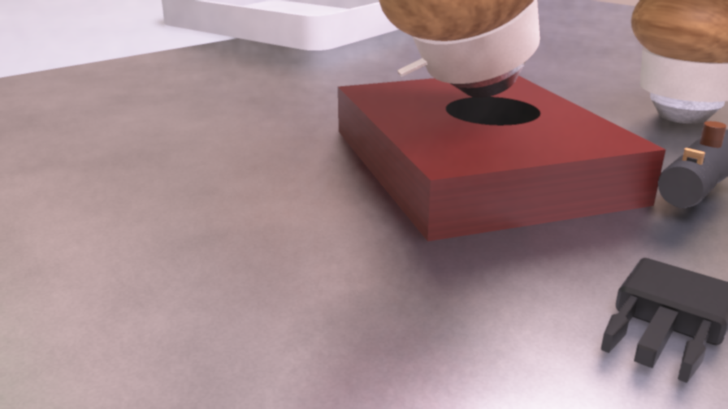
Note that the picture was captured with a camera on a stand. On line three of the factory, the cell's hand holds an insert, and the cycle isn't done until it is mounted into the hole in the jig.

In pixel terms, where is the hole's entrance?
(492, 110)

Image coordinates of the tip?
(489, 82)

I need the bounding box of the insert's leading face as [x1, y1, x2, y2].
[463, 67, 516, 97]

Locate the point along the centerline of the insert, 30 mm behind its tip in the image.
(470, 8)

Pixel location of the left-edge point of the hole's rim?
(445, 107)

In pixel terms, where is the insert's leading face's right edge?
(516, 76)

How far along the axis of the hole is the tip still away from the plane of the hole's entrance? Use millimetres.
9.6 mm

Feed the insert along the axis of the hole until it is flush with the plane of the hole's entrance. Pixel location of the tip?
(487, 106)

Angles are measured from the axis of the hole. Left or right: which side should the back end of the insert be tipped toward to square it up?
Right

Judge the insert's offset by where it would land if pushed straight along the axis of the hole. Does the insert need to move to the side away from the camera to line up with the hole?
No

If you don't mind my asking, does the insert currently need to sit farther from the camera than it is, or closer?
closer

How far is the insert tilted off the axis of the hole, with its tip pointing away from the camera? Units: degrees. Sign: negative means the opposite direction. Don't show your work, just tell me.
17
